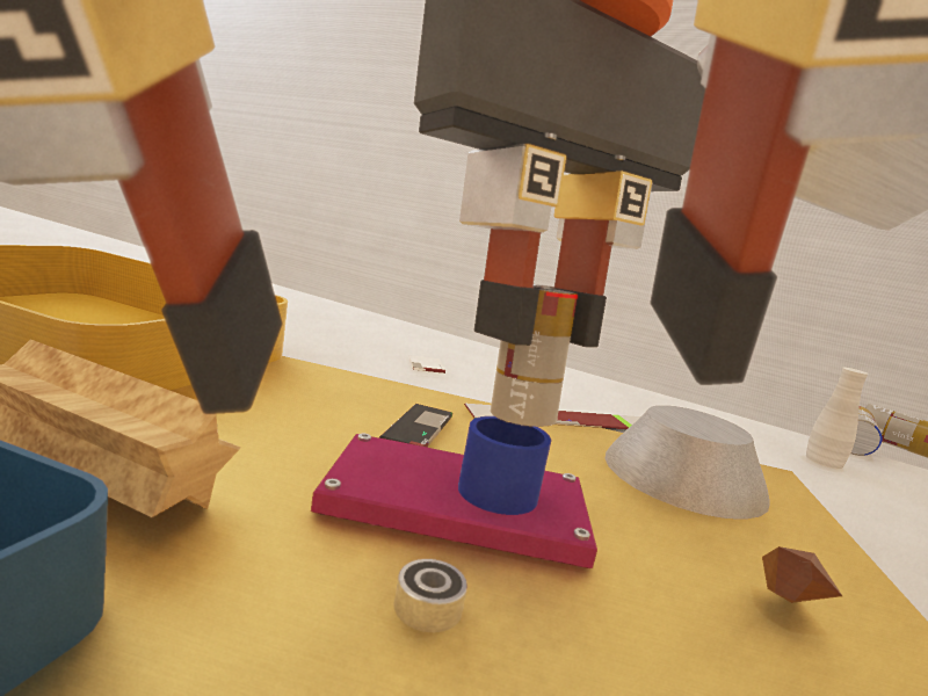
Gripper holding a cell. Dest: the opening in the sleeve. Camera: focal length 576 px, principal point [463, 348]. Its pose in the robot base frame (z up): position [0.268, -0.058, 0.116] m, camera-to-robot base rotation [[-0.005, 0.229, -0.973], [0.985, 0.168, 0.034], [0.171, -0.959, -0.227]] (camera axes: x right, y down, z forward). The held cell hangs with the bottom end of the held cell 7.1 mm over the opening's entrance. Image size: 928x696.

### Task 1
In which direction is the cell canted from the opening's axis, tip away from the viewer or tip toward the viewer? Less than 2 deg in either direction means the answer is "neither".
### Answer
Toward

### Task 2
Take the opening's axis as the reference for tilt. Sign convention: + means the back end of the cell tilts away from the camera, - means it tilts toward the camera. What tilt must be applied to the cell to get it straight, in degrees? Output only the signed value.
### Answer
-4

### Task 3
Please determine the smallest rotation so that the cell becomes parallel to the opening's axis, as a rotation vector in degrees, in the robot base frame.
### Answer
[-2, 4, 0]

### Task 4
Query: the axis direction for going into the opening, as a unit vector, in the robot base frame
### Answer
[0.00, 0.00, -1.00]

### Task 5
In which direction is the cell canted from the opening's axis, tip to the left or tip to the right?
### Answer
Right

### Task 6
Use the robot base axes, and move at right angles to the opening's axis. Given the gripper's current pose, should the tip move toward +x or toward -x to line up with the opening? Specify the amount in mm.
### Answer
-x, 0.7 mm
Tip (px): [523, 416]
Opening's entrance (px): [510, 431]
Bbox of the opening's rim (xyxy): [476, 418, 544, 446]
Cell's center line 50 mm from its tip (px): [542, 288]
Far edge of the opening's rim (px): [512, 420]
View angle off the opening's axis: 70 deg
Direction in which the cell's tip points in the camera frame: [-0.13, 0.98, 0.15]
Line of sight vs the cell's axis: 75 deg
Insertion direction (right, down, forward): [-0.17, 0.96, 0.23]
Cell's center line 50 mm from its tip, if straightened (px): [549, 290]
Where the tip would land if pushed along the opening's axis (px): [519, 433]
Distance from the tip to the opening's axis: 3.7 mm
